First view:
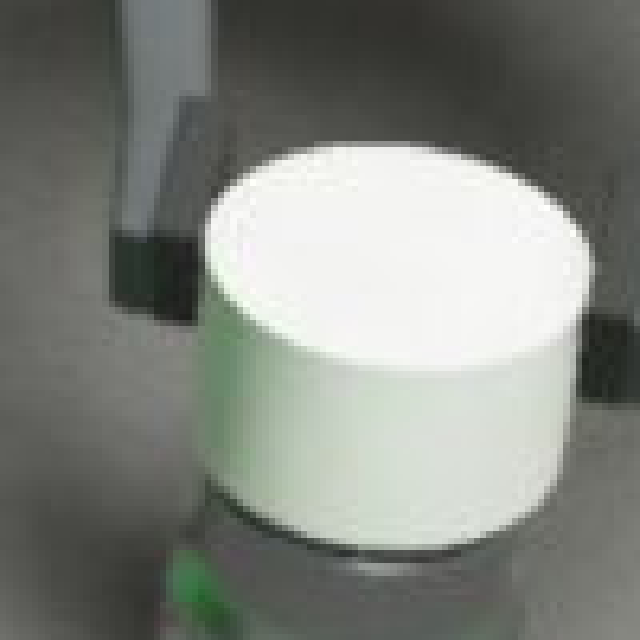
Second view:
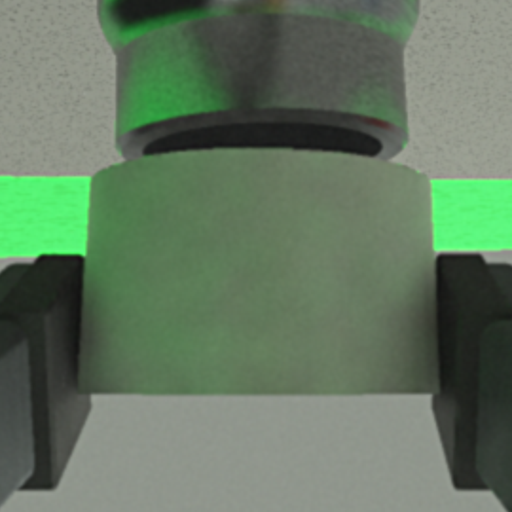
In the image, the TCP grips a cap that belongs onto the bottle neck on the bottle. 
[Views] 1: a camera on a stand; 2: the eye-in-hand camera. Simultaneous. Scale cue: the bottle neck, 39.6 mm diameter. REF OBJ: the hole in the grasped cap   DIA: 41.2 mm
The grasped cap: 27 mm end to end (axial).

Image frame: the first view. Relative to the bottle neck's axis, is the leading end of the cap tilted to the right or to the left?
right
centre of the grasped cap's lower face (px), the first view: (373, 434)
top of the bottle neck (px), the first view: (369, 465)
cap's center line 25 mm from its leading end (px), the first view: (397, 265)
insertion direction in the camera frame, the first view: [-0.07, 0.76, 0.65]
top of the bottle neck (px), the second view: (263, 152)
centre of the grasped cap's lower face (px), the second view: (261, 187)
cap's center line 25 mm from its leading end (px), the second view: (259, 380)
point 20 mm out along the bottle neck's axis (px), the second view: (266, 302)
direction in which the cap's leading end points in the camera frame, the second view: [0.00, -0.96, 0.27]
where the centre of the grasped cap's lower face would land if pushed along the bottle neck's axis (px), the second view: (261, 152)
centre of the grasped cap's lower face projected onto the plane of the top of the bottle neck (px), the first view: (367, 465)
